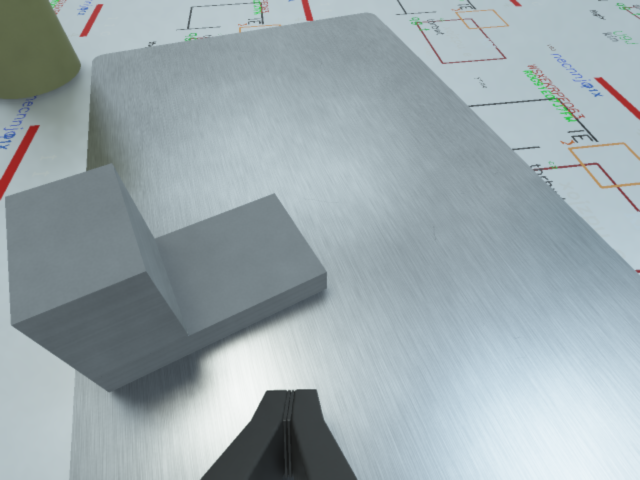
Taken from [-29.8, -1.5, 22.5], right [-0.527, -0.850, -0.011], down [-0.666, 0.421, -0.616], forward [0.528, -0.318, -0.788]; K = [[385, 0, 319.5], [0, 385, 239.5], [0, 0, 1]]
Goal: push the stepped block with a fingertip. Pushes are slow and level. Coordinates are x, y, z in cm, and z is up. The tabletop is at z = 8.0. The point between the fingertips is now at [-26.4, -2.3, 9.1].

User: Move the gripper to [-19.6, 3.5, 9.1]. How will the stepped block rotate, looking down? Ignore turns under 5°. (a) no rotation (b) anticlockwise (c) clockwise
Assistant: c

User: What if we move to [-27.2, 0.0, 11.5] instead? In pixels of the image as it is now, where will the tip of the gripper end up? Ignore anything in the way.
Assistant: [216, 470]

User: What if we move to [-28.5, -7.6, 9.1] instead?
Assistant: [456, 383]
